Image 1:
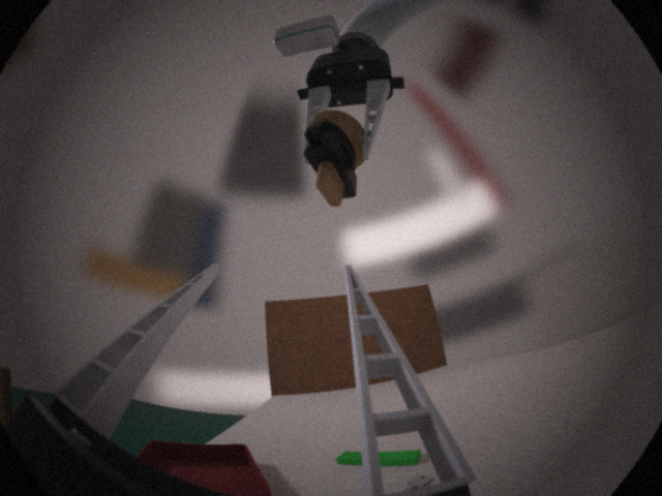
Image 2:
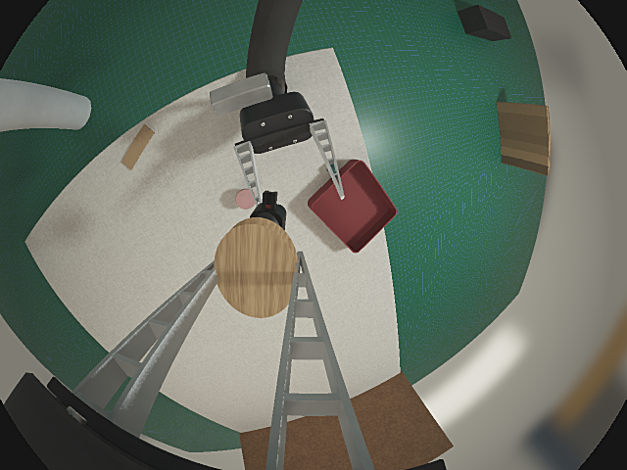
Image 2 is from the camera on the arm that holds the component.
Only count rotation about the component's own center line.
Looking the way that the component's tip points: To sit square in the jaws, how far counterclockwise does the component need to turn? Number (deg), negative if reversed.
8
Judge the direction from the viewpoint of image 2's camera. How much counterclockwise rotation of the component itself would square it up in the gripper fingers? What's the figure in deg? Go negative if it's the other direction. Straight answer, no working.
8
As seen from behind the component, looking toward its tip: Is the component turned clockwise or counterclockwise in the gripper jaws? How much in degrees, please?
clockwise, 8 degrees
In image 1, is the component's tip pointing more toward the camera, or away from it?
toward
